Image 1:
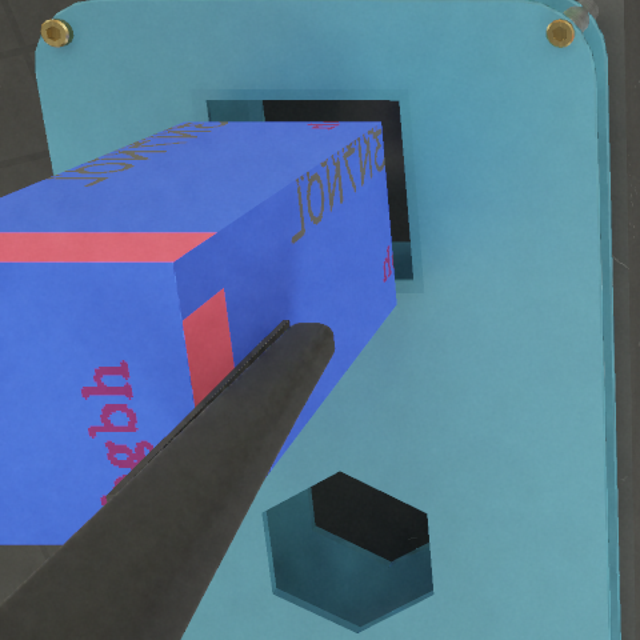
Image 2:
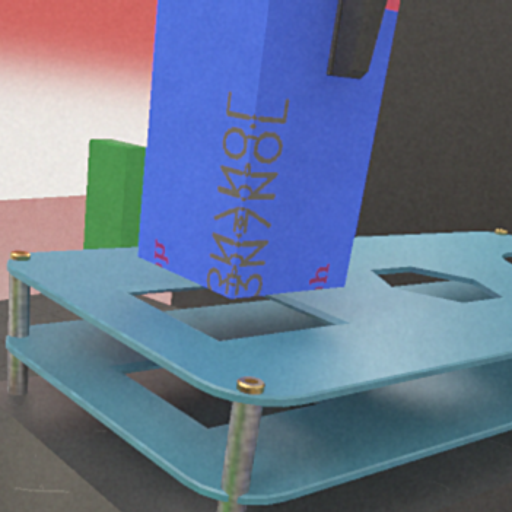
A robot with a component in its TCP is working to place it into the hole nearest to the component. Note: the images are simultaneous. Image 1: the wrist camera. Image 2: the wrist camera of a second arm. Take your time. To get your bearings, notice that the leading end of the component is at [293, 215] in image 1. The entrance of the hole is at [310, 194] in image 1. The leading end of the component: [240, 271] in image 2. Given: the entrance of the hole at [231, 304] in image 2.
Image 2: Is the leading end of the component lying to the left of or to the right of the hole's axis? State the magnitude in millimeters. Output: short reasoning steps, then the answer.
Tip at [240, 271], hole at [231, 304]
Gap along the axis ≈ 7.2 mm
Pushed straight in, it lands at [236, 304]
Its miss has a component of 4.6 px to the right
Scale that way ≈ 4.61 px/mm
Offset = 4.6 / 4.61 = 1.0 mm
Answer: 1.0 mm right
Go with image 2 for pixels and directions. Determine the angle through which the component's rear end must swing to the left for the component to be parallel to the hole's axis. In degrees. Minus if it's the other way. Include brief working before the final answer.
Tip at [240, 271]
50 mm back along its center line: [275, 7]
If it were straight, that would be at [277, 7]
The difference has a component of 1.4 px to the left
At about 5.36 px/mm, that's 1.4 / 5.36 = 0.3 mm
Its rear end leans asin(0.3 / 50) = 0° that way
Answer: 0
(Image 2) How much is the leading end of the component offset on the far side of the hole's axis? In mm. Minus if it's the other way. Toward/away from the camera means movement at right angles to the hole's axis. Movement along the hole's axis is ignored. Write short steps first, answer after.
Image 2: tip at [240, 271], hole at [231, 304]
Image 1: tip at [293, 215], hole at [310, 194]
Let g be the gap along the axis, d the offset away from image 2's camera, and s the offset to the right in image 2
s ≈ 1.0 mm
In image 2 it looks 7.2 mm out along the axis: 0.96 g + 0.27 d = 7.2
In image 1 it looks 1.2 mm across the axis (down is positive): 0.97 d + 0.22 s = 1.2
Solving: g = 7.2 mm, d = 1.0 mm
Answer: +1.0
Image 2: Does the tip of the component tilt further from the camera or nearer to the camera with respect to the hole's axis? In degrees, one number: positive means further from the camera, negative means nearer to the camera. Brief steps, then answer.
If it were straight, the component would be seen about 76° from end-on
It's seen about 77° from end-on
Its rear end leans 77 - 76 = 1° further from the camera, so its tip points nearer to the camera
Answer: -1
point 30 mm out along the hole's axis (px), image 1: [221, 259]
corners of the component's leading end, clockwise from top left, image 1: [184, 121], [381, 121], [396, 304], [209, 304]
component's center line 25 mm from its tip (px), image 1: [215, 274]
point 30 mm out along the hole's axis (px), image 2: [251, 160]
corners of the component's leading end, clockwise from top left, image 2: [137, 256], [248, 250], [344, 287], [230, 298]
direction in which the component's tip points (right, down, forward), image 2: [-0.12, 0.90, 0.43]
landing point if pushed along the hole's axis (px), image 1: [311, 201]
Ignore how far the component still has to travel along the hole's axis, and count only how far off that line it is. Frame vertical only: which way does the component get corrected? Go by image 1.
Toward the top
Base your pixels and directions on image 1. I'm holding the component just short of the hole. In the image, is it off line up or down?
down
